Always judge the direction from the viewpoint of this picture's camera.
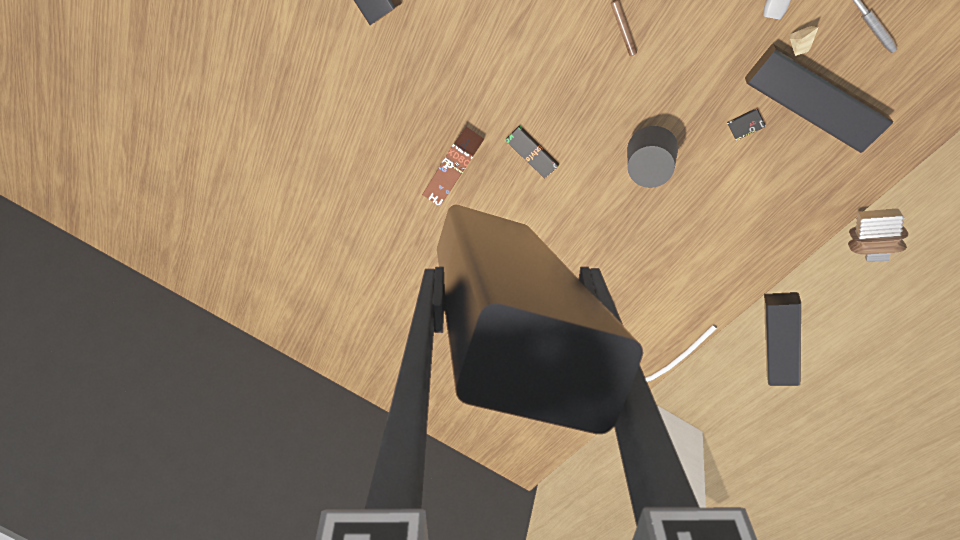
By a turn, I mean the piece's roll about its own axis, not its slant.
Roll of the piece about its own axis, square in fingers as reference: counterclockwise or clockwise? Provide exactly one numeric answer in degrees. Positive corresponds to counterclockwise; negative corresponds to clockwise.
-17

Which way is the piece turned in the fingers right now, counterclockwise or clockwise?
Clockwise

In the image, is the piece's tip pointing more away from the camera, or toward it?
Away
